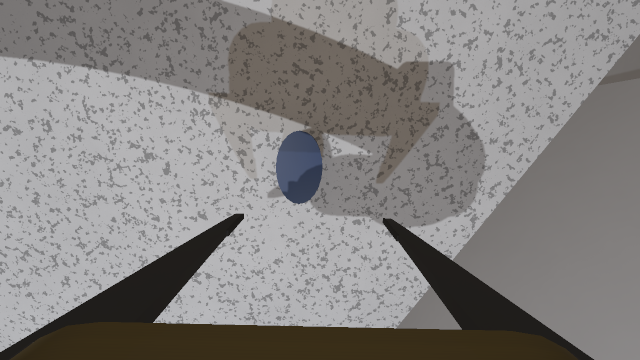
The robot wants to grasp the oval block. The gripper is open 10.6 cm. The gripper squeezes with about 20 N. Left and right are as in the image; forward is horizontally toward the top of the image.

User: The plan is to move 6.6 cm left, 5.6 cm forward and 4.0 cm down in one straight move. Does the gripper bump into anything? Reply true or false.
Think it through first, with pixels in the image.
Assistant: Path of the gripper's tip: (313, 218) to (240, 141)
Height above the table: 4.5 cm to 0.5 cm
After 6.7 cm, a finger hits the oval block at (322, 168).
Answer: true
